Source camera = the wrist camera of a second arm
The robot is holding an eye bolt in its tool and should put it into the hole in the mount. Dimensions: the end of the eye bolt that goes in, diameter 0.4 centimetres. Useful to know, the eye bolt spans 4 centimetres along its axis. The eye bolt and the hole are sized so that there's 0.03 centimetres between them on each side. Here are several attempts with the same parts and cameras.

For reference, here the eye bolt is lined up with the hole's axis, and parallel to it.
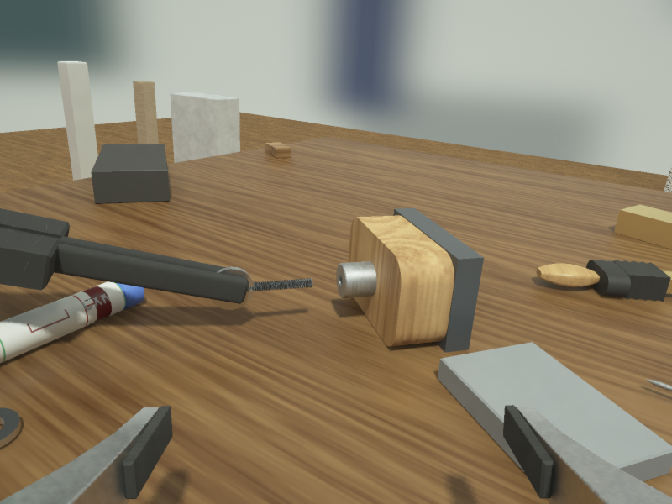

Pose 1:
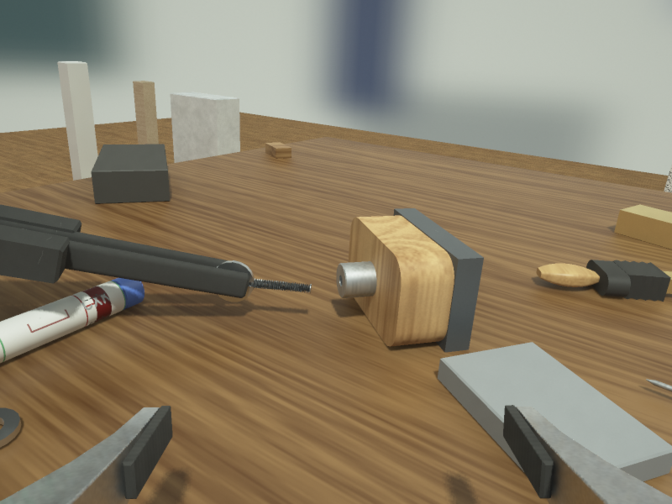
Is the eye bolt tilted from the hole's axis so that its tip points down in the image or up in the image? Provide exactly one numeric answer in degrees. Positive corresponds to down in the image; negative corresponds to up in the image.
9
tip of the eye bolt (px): (311, 288)
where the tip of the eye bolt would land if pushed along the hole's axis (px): (339, 286)
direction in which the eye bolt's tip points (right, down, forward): [1.00, 0.09, -0.03]

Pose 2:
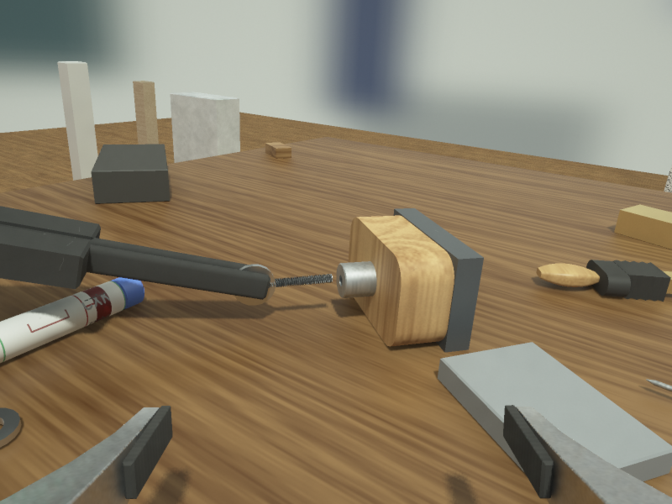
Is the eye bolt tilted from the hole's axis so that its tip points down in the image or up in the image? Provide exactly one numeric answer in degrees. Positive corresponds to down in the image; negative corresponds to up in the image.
-1
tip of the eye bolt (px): (331, 278)
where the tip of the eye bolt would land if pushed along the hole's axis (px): (338, 277)
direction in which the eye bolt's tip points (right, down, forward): [0.97, -0.07, 0.21]

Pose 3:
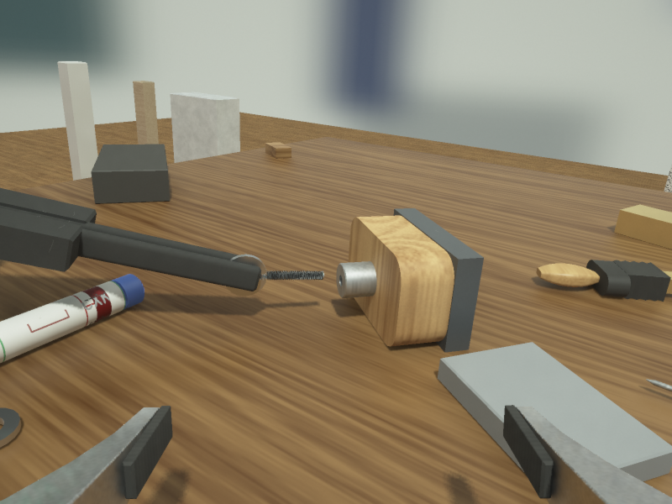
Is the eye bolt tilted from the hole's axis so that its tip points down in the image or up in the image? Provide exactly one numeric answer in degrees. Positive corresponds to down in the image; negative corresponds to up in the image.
4
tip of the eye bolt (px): (323, 275)
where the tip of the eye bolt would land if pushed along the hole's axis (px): (337, 274)
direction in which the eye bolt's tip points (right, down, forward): [0.97, 0.02, 0.25]

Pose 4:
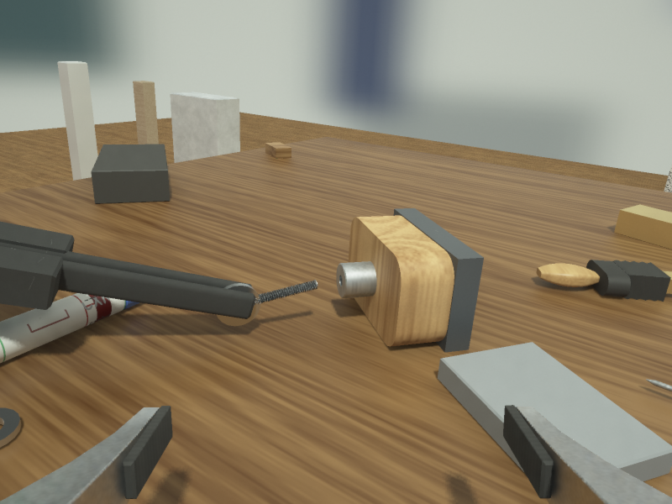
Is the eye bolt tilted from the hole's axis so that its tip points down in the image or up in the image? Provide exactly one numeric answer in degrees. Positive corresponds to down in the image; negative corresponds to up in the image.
-10
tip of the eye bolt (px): (316, 284)
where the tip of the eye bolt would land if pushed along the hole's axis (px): (342, 282)
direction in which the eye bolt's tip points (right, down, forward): [0.94, -0.23, 0.27]

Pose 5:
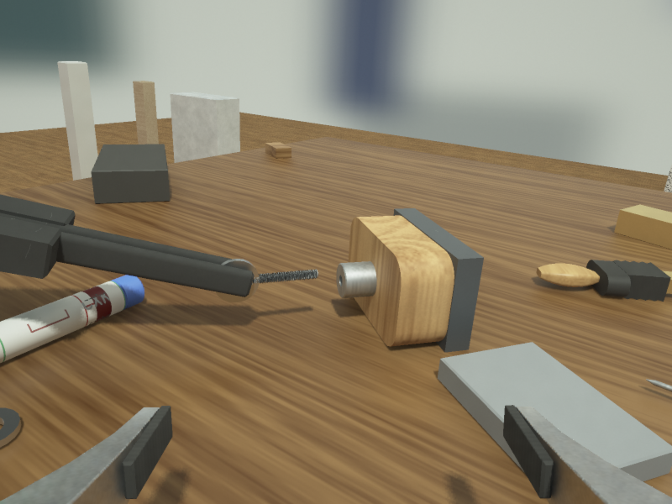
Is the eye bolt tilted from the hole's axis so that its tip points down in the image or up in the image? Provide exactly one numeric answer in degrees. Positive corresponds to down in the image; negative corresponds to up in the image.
-1
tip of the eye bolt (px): (316, 273)
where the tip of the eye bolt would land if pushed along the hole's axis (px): (342, 272)
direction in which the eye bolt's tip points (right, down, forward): [0.95, -0.07, 0.31]
